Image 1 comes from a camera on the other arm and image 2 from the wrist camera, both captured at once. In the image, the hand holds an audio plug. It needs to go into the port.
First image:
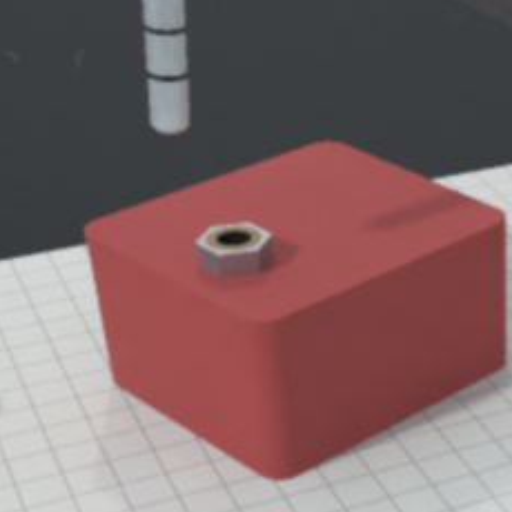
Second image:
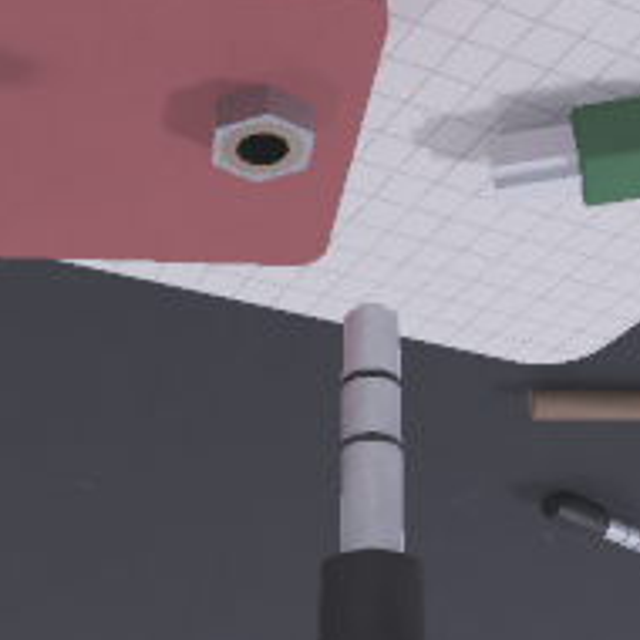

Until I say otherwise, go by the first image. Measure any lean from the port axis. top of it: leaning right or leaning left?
right

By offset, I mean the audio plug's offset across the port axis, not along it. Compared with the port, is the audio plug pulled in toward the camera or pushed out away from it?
Pulled in

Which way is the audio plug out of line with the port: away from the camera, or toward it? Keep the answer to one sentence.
It is out of line toward the camera.

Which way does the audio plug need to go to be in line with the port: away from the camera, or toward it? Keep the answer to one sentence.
It needs to go away from the camera.

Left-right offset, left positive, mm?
8.3 mm

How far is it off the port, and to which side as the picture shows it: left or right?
8.3 mm to the left
